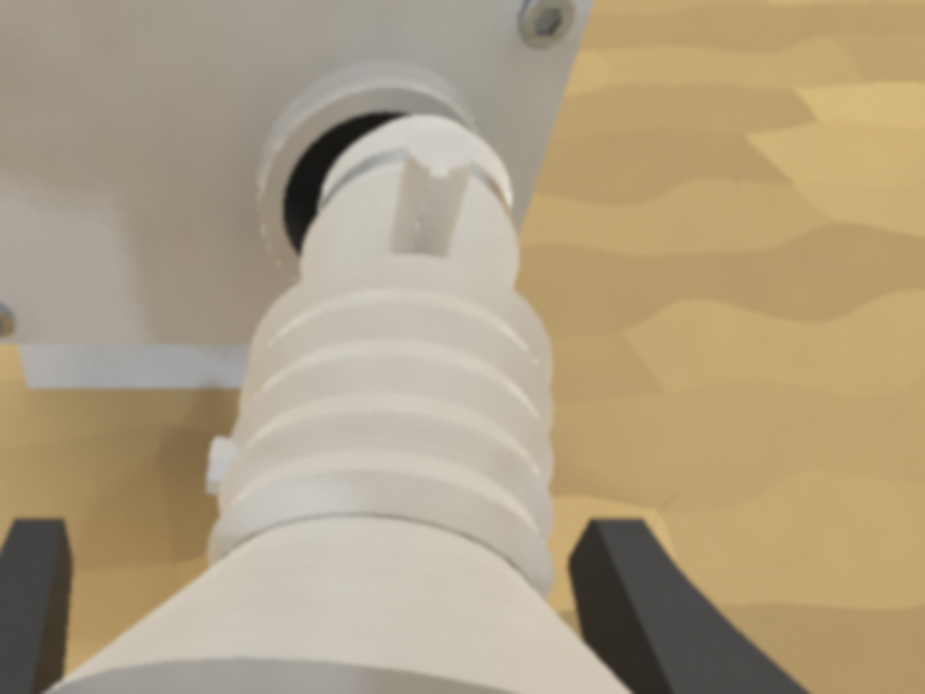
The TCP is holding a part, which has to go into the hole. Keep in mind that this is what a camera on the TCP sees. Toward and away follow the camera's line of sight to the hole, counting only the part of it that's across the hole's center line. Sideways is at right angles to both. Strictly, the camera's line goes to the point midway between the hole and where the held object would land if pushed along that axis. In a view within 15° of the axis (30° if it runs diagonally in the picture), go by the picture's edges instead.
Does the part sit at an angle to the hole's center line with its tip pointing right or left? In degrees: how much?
Right, 12 deg
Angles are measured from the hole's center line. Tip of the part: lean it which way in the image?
Left
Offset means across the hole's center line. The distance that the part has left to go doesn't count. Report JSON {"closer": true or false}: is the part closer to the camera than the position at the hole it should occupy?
{"closer": true}
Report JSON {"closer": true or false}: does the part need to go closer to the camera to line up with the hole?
{"closer": false}
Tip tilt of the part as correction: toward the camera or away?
As correction, the tip should be tilted 2° away from the camera.
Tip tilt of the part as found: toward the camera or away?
As found, the tip is tilted 2° toward the camera.
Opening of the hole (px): (371, 204)
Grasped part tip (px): (416, 182)
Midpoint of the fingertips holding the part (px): (323, 538)
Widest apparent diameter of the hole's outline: 189 px
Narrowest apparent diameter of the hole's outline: 161 px
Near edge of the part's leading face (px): (403, 117)
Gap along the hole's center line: 3.7 mm
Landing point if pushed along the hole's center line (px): (412, 167)
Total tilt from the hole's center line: 12 deg
